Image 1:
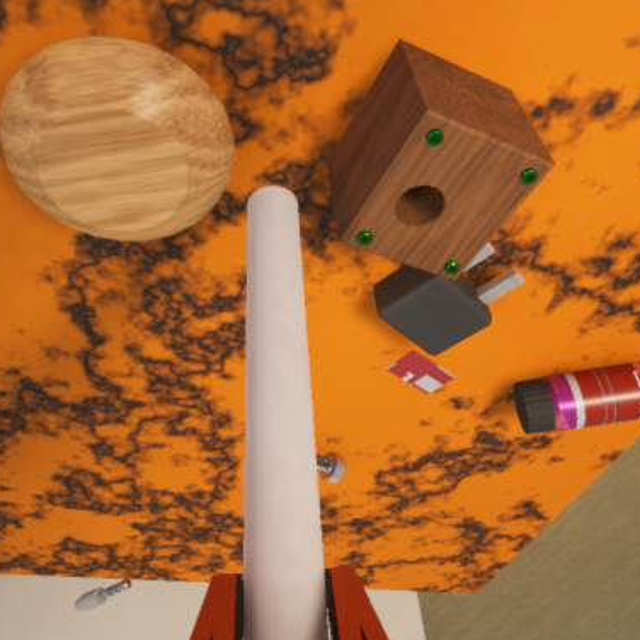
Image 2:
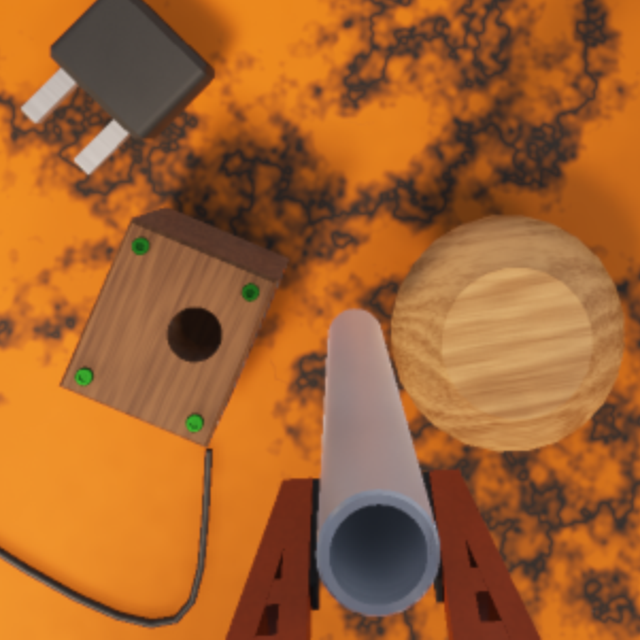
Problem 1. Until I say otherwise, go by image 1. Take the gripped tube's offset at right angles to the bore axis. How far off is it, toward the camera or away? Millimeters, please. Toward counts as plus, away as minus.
+10.6 mm
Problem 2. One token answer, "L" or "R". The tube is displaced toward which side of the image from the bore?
L
